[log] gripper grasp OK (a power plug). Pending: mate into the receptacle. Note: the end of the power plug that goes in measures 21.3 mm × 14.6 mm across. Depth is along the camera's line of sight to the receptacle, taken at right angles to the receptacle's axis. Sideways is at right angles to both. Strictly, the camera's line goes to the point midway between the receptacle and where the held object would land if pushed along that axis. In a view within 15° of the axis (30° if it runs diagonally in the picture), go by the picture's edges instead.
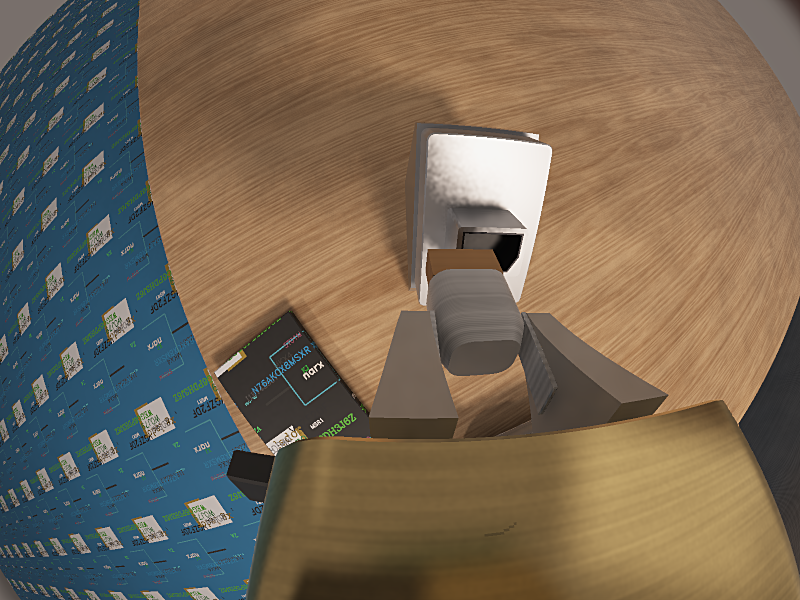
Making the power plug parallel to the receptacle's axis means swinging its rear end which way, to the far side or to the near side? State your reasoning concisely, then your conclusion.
Tip at [457, 266]
30 mm back along its center line: [478, 337]
If it were straight, that would be at [481, 326]
The difference has a component of 9.5 px to the far side
At about 2.7 px/mm, that's 9.5 / 2.7 = 3.5 mm
Its rear end leans asin(3.5 / 30) = 7° that way, so its tip points to the near side
So: near side
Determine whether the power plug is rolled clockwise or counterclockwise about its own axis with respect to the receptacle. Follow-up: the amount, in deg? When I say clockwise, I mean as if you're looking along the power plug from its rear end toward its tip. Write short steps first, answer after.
Across its tip, its midline runs from [425, 266] to [487, 266]
Matched to the receptacle, that would run from [425, 267] to [488, 266]
So it's rolled about 0°
So: 0°
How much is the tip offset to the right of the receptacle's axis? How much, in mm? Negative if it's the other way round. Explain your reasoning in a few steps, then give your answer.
Tip at [457, 266], receptacle at [491, 253]
Gap along the axis ≈ 9.3 mm
Pushed straight in, it lands at [451, 253]
Its miss has a component of 35.0 px left
Scale that way ≈ 2.77 px/mm
Offset = 35.0 / 2.77 = 12.6 mm
So: -12.6
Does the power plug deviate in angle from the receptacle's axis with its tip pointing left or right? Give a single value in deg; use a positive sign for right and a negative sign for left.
+4
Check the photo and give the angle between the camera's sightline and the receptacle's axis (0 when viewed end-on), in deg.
34°
